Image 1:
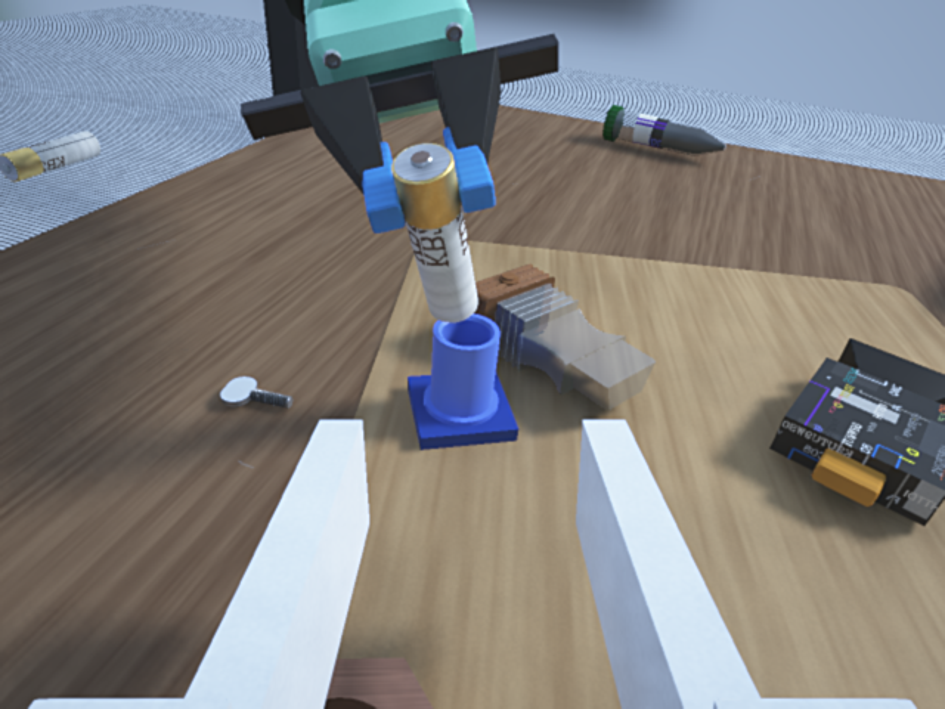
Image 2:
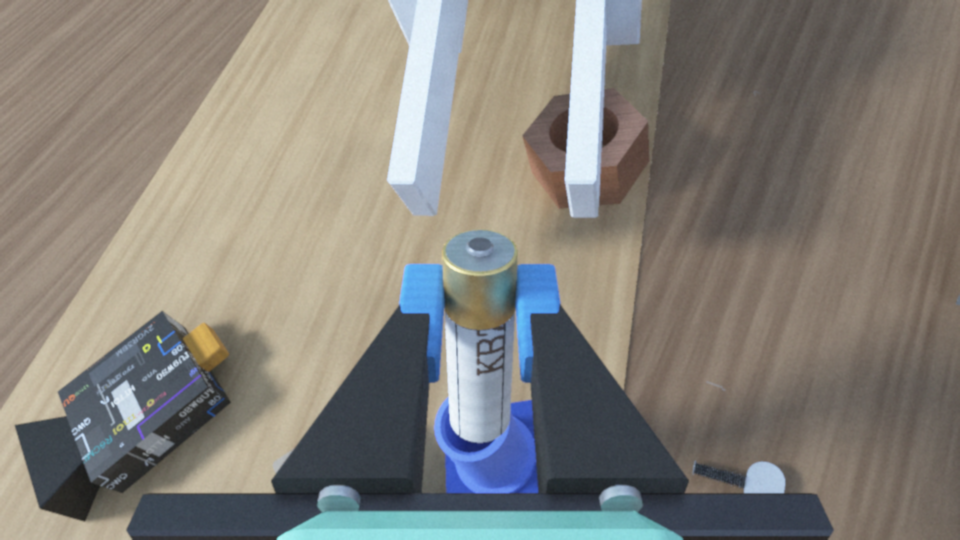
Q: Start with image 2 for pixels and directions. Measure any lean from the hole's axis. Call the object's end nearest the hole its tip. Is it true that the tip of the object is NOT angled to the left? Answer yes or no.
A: no
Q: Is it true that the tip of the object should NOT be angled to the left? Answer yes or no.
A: yes
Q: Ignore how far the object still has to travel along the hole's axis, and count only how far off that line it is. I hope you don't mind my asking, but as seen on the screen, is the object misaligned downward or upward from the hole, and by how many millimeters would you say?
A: Downward, 2.1 mm
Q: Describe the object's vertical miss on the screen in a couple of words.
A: Too far down
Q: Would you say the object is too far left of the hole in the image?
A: No
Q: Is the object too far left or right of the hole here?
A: right
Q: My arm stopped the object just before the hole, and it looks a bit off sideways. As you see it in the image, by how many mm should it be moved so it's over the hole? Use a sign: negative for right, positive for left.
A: +4.1 mm
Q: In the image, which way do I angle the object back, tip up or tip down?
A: Tip up
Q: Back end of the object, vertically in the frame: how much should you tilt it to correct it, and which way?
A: 17°, down
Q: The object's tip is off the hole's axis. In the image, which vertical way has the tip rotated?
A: Down
